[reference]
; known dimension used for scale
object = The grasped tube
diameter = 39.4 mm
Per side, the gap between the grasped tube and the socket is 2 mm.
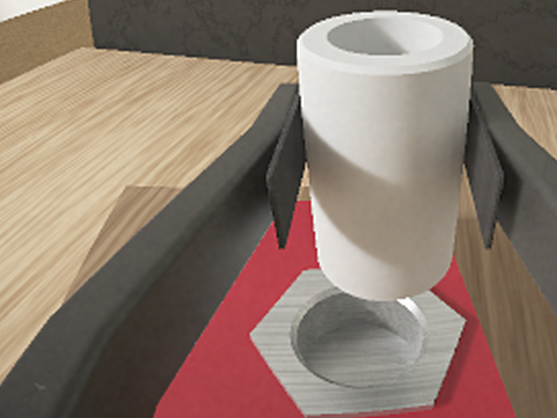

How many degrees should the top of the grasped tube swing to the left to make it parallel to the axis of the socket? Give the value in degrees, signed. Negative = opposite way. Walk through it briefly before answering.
Leading end at (385, 249)
50 mm back along its center line: (385, 97)
If it were straight, that would be at (391, 91)
The difference has a component of 6.1 px to the left
At about 4.2 px/mm, that's 6.1 / 4.2 = 1.5 mm
Its top leans asin(1.5 / 50) = 2° that way, so its leading end points to the right
Answer: -2
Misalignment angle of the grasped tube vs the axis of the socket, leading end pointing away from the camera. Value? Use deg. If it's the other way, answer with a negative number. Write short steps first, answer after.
If it were straight, the grasped tube would be seen about 48° from end-on
It's seen about 45° from end-on
Its top leans 48 - 45 = 3° nearer to the camera, so its leading end points further from the camera
Answer: +3
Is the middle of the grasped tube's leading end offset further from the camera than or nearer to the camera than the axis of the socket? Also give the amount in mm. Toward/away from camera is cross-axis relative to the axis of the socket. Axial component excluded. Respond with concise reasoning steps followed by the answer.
Leading end at (385, 249), socket at (359, 331)
Gap along the axis ≈ 38.3 mm
Pushed straight in, it lands at (381, 329)
Its miss has a component of 2.5 px further from the camera
Scale that way ≈ 2.19 px/mm
Offset = 2.5 / 2.19 = 1.1 mm
Answer: Further, 1.1 mm
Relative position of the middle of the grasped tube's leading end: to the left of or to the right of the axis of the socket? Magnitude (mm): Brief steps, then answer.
Leading end at (385, 249), socket at (359, 331)
Gap along the axis ≈ 38.3 mm
Pushed straight in, it lands at (381, 329)
Its miss has a component of 22.2 px to the right
Scale that way ≈ 2.94 px/mm
Offset = 22.2 / 2.94 = 7.6 mm
Answer: Right, 7.6 mm
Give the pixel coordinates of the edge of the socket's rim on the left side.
(296, 328)
